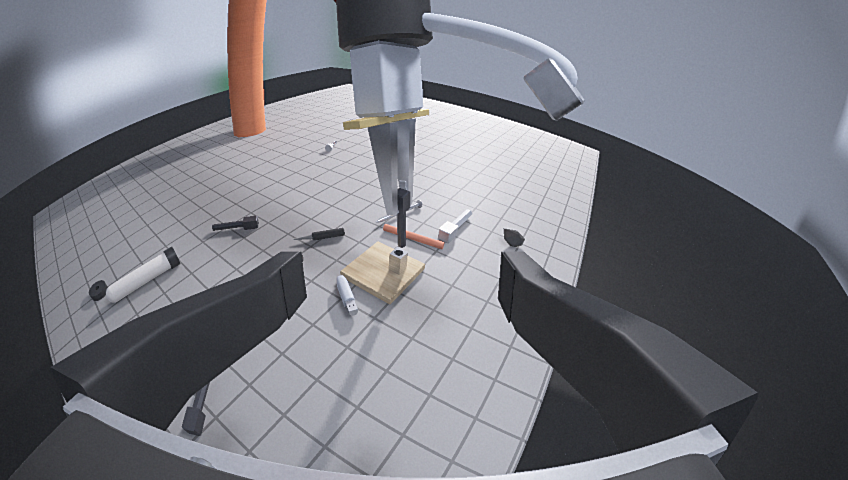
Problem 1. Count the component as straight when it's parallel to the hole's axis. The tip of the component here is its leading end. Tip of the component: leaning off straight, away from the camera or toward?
Away
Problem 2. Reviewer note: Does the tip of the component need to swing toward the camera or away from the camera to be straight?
The tip needs to swing 5° toward the camera.
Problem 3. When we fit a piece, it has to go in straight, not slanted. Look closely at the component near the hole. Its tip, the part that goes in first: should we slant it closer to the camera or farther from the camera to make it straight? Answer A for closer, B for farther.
A
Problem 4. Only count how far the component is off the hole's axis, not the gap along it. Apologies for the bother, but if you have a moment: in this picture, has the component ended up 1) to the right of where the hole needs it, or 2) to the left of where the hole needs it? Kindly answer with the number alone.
1
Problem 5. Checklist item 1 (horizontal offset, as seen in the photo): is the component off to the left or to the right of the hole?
Right
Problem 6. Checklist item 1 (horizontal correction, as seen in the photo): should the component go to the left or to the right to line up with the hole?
Left
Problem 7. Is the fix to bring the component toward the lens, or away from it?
Toward the lens, 2.6 mm.
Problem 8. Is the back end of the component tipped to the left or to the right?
left
